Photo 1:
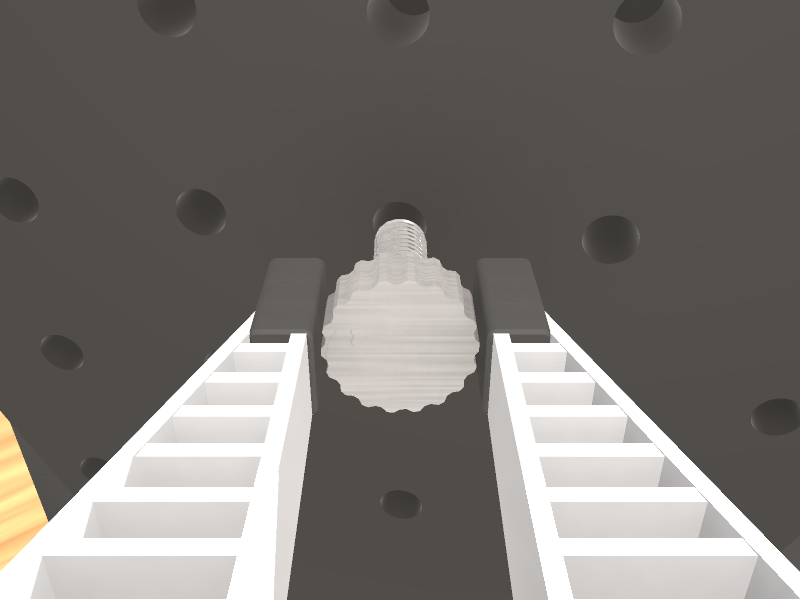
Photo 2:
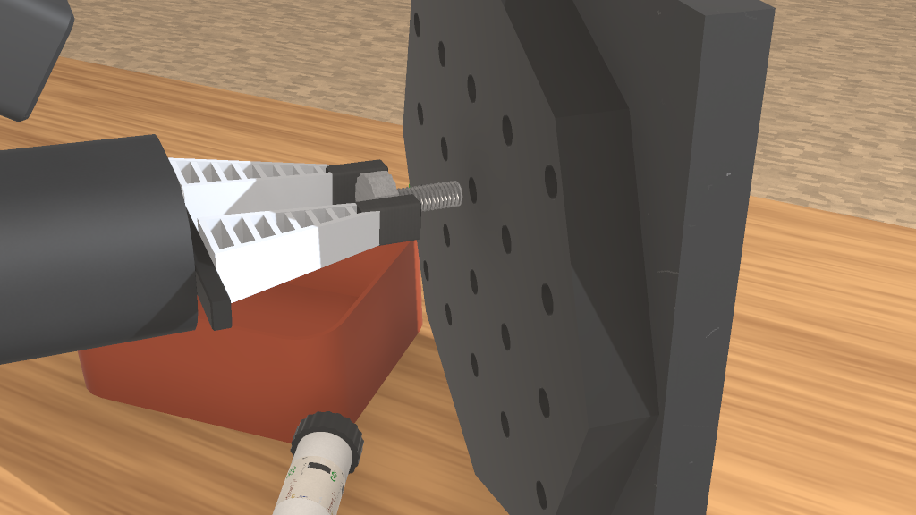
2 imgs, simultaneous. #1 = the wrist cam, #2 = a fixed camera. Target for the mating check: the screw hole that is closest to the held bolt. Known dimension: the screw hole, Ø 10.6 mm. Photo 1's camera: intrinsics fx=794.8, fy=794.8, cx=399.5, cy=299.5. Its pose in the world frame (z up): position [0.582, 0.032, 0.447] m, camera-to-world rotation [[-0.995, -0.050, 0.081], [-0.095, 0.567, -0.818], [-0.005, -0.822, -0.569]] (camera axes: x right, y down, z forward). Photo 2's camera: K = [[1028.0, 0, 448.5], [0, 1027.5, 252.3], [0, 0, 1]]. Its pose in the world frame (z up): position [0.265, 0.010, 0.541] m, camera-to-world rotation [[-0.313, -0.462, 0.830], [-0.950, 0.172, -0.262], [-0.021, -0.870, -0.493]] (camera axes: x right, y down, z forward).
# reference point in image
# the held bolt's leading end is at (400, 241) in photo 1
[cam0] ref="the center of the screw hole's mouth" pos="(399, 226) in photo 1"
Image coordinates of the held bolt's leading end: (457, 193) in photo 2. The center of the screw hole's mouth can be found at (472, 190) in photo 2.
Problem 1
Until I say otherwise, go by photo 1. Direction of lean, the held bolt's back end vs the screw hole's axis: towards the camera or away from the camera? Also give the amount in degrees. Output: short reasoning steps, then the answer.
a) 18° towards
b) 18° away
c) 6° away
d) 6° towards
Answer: If it were straight, the held bolt would be seen about 32° from end-on
It's seen about 26° from end-on
Its back end leans 32 - 26 = 6° towards the camera, so its tip points away from the camera
Final answer: d
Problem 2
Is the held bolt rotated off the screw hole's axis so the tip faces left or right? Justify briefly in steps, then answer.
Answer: Tip at (400, 241)
30 mm back along its center line: (400, 326)
If it were straight, that would be at (373, 336)
The difference has a component of 22.9 px right
At about 6.34 px/mm, that's 22.9 / 6.34 = 3.6 mm
Its back end leans asin(3.6 / 30) = 7° that way, so its tip points left
Final answer: left
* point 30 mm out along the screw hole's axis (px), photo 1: (373, 314)
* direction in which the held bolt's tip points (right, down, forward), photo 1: [0.00, -0.51, 0.86]
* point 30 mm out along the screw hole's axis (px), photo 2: (395, 201)
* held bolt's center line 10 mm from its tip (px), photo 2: (433, 196)
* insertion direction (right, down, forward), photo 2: [0.96, -0.15, 0.22]
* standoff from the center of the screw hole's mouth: 6.2 mm
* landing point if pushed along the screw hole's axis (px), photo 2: (473, 191)
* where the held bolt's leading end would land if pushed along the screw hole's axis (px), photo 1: (404, 225)
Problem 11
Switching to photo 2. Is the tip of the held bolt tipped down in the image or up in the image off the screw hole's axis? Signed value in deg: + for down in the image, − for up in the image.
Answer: 0
